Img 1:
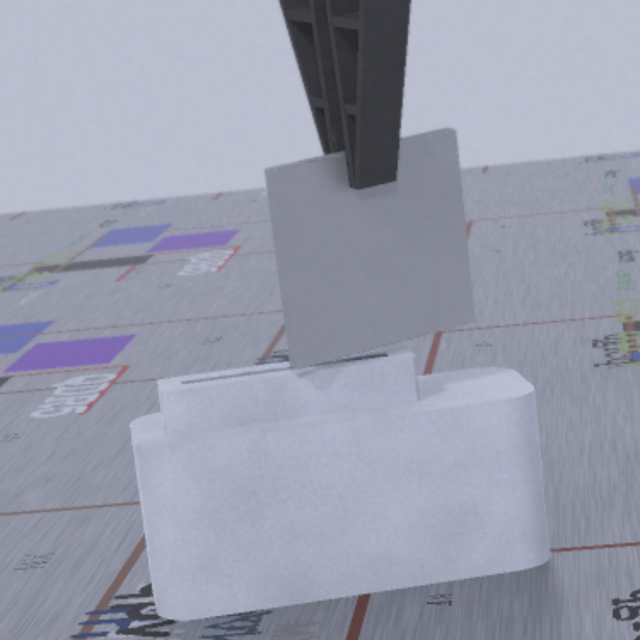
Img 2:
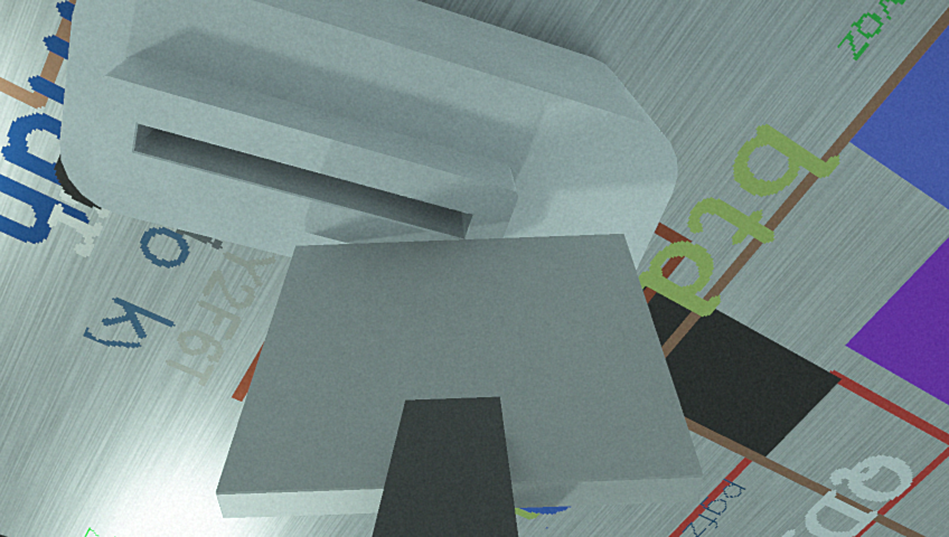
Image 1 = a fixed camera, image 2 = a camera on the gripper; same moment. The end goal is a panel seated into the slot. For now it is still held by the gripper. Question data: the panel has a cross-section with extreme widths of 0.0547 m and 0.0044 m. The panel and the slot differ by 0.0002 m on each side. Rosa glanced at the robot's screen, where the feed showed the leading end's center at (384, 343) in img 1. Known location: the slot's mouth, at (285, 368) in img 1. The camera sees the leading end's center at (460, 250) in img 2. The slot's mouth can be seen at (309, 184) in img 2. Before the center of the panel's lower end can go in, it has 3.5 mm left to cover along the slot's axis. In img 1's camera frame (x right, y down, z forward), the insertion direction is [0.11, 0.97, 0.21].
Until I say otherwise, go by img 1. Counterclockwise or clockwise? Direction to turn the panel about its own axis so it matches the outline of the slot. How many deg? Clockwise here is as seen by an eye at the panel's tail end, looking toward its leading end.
clockwise, 20°
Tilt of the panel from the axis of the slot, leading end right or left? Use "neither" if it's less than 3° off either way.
neither
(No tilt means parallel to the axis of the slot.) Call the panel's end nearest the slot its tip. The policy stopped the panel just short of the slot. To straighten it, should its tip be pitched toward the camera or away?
Its tip should be pitched toward the camera.
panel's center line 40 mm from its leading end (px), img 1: (367, 196)
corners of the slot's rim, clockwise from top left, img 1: (181, 380), (385, 352), (388, 355), (182, 384)
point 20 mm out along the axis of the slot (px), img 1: (276, 294)
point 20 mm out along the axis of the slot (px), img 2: (292, 239)
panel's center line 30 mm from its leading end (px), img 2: (460, 366)
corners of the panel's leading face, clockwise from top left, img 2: (295, 245), (623, 232), (622, 255), (299, 267)
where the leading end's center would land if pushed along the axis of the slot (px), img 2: (459, 240)
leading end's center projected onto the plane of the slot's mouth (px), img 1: (386, 356)
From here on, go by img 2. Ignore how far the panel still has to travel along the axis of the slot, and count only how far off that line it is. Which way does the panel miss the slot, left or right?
right
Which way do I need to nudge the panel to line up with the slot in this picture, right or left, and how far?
Left, 25.7 mm
